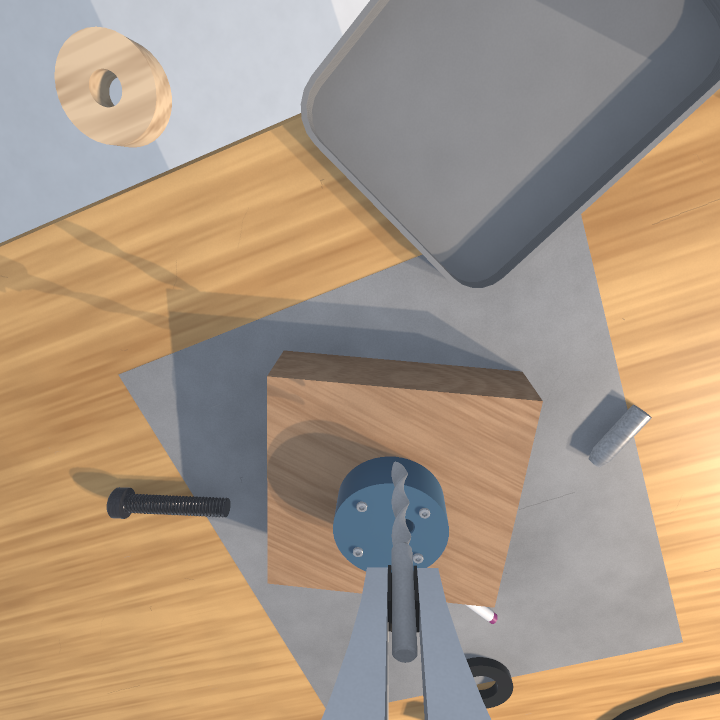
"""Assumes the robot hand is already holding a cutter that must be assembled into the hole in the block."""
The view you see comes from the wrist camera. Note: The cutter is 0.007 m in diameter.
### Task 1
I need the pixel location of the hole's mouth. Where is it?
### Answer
(404, 527)

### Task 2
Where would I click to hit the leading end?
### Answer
(399, 466)

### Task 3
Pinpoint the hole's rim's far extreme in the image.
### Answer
(404, 534)

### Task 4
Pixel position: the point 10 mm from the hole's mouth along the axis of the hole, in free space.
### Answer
(404, 542)

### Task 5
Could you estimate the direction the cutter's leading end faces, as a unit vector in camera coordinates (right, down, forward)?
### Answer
[0.06, -0.41, 0.91]

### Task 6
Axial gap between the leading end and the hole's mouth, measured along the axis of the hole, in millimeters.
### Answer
7 mm

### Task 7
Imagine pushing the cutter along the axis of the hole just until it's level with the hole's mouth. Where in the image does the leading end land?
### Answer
(399, 457)

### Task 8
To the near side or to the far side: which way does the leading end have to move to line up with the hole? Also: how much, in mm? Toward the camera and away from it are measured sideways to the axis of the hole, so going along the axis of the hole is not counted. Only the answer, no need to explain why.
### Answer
38 mm to the far side

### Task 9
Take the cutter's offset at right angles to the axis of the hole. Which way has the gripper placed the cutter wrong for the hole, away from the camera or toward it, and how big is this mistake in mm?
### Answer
Toward the camera, 38 mm.

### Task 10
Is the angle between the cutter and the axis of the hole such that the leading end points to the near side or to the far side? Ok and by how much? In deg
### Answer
3° to the near side

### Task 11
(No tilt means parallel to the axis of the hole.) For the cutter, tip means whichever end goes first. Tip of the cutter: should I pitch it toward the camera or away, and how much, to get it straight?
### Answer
Away, 3°

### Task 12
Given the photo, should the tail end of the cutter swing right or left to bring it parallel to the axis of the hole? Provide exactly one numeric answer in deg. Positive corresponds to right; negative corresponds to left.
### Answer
0
